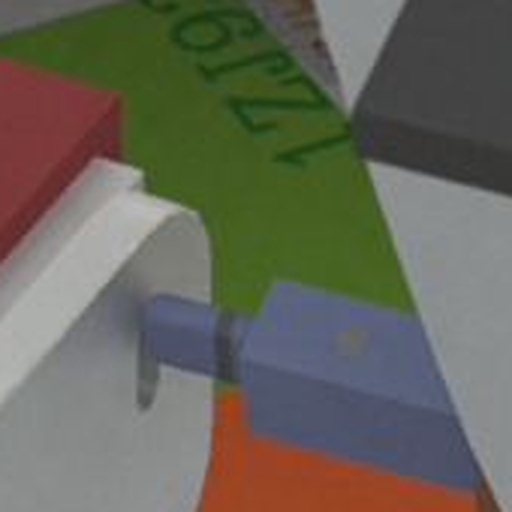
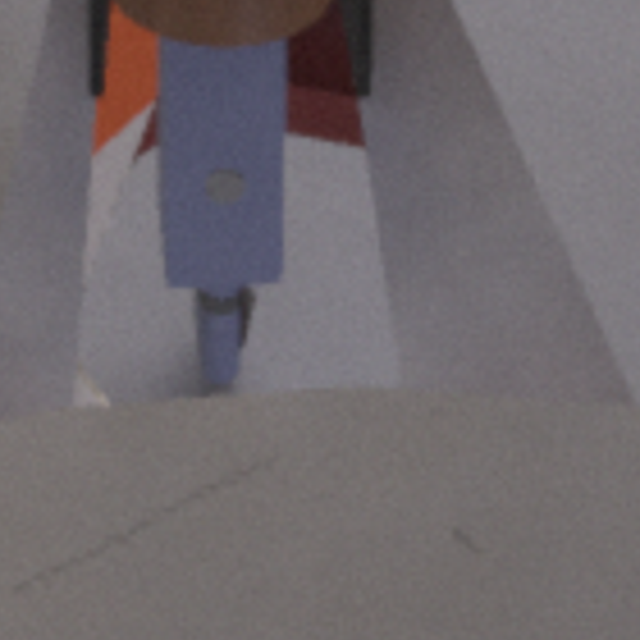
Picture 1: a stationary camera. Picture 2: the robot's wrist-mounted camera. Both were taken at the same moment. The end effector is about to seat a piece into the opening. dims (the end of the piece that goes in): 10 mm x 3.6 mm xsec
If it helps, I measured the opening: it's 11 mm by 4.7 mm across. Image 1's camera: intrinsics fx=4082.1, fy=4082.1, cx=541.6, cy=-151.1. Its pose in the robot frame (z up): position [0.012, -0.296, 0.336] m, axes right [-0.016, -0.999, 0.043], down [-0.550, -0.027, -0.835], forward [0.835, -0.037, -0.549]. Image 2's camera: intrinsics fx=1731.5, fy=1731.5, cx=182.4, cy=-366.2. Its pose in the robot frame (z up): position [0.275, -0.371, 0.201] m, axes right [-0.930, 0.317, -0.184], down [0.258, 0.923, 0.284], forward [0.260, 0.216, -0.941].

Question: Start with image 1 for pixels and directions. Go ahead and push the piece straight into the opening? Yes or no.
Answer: No. Tilt the piece's tail end 3° toward the bottom of the picture and 6° to the near side, pivoting on its leading end. Roll it 15° clockwise, as seen from its tail end. Move the piece 4.2 mm toward the bottom of the picture and 4.1 mm to the far side. Then push it straight in.
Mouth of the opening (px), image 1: (148, 368)
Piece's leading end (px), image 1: (151, 325)
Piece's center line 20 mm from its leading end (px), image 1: (337, 375)
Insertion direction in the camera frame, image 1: [-0.92, -0.25, 0.31]
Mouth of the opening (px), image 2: (226, 315)
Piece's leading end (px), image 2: (217, 352)
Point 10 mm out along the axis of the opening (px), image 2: (237, 228)
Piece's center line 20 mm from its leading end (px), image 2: (218, 162)
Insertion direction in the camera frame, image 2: [-0.10, 0.95, 0.30]
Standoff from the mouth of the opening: 0.5 mm
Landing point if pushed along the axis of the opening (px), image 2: (216, 356)
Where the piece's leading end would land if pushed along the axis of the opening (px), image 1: (147, 324)
